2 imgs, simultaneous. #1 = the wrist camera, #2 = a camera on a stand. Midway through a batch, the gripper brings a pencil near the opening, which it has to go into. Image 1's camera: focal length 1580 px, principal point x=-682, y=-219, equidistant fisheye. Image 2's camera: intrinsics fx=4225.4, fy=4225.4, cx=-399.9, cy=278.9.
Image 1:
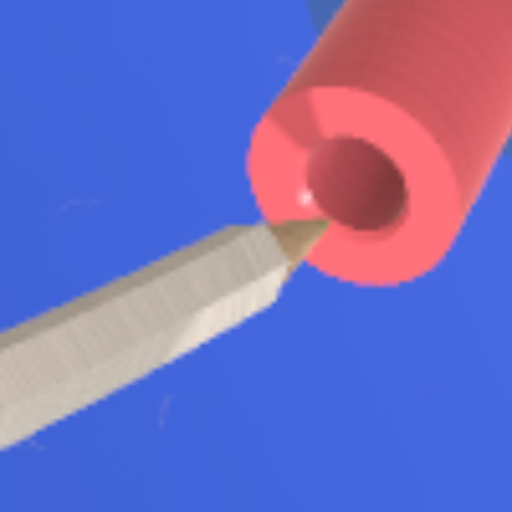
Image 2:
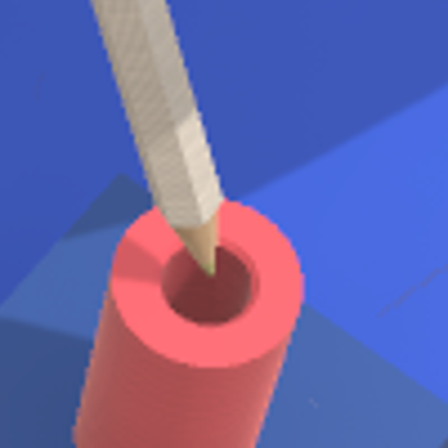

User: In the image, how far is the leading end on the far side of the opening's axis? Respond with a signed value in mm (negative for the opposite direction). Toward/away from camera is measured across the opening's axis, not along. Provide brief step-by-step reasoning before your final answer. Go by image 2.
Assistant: Image 2: leading end at x=210, y=273, opening at x=207, y=281
Image 1: leading end at x=327, y=221, opening at x=351, y=189
Let g be the gap along the axis, d the offset away from image 2's camera, and s the offset to the right in image 2
s ≈ 0.2 mm
In image 2 it looks 1.2 mm out along the axis: 0.46 g + 0.89 d = 1.2
In image 1 it looks 4.6 mm out along the axis: 0.69 g - 0.67 d + 0.29 s = 4.6
Solving: g = 5.3 mm, d = -1.4 mm
Answer: -1.4
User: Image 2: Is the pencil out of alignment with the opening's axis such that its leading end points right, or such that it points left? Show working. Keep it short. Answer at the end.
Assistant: Leading end at x=210, y=273
50 mm back along its center line: x=144, y=53
If it were straight, that would be at x=256, y=108
The difference has a component of 123.3 px left
At about 7.32 px/mm, that's 123.3 / 7.32 = 16.8 mm
Its back end leans asin(16.8 / 50) = 20° that way, so its leading end points right
Answer: right
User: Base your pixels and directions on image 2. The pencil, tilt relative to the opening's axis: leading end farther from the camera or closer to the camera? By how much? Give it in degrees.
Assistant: closer, 7°
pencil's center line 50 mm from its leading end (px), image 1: x=62, y=360
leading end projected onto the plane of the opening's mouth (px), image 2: x=206, y=289
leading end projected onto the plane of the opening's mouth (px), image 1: x=344, y=194
